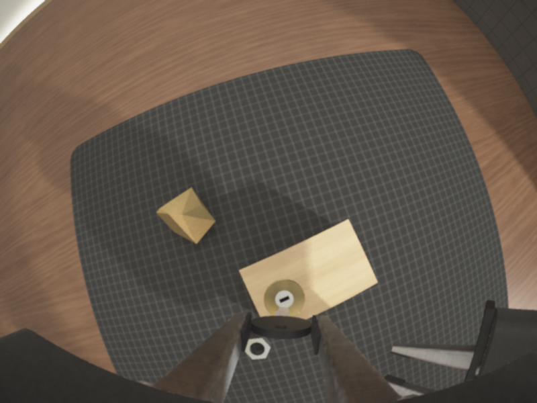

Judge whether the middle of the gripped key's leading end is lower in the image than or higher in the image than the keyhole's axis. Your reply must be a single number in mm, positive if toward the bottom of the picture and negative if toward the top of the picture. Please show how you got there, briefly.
Tip at (282, 308), keyhole at (284, 299)
Gap along the axis ≈ 42.2 mm
Pushed straight in, it lands at (283, 295)
Its miss has a component of 3.8 px toward the top of the picture
Scale that way ≈ 1.46 px/mm
Offset = 3.8 / 1.46 = 2.6 mm
So: -2.6
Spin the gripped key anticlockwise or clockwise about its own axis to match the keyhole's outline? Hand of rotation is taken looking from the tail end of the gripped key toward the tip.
anticlockwise
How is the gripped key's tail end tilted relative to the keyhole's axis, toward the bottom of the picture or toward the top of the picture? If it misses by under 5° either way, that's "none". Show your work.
Tip at (282, 308)
30 mm back along its center line: (281, 324)
If it were straight, that would be at (281, 324)
The difference has a component of 0.4 px toward the top of the picture
At about 2.48 px/mm, that's 0.4 / 2.48 = 0.2 mm
Its tail end leans asin(0.2 / 30) = 0° that way
So: none
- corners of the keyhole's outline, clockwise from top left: (278, 299), (288, 295), (289, 299), (280, 303)
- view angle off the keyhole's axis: 10°
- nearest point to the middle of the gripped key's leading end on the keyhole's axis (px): (284, 313)
